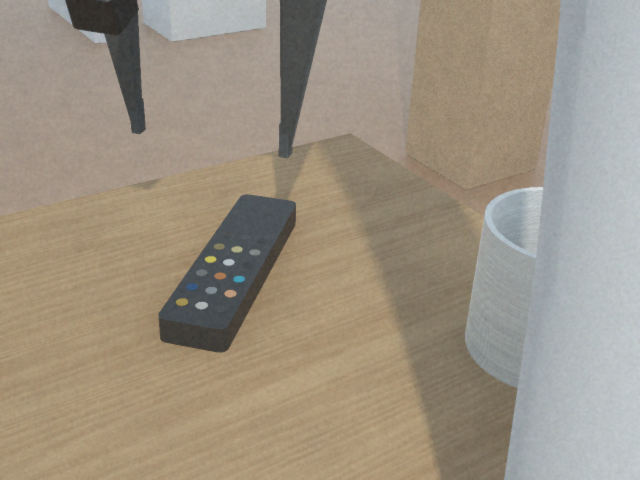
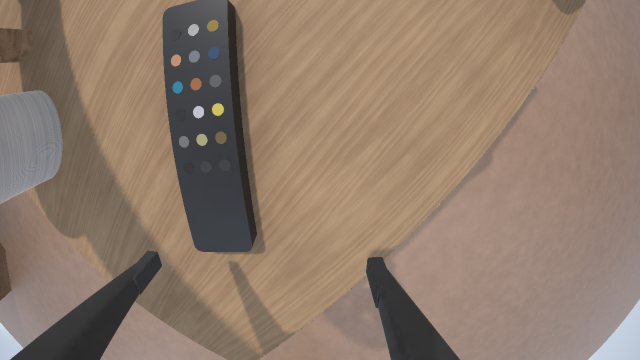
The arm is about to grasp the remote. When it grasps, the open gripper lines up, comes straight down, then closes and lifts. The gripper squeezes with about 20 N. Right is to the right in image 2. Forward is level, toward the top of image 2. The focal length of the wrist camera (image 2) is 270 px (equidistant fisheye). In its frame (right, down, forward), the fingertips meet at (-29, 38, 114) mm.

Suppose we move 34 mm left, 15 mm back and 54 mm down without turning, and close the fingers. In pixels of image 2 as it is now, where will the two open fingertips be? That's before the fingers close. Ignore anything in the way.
(161, 230) and (297, 235)

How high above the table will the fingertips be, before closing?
10 mm

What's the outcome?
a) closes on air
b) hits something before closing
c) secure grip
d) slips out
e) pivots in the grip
c

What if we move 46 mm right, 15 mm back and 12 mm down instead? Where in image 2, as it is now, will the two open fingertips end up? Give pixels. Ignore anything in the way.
(255, 275) and (441, 268)

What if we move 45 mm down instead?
(193, 219) and (353, 220)

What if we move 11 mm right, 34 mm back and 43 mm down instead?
(217, 266) and (367, 267)
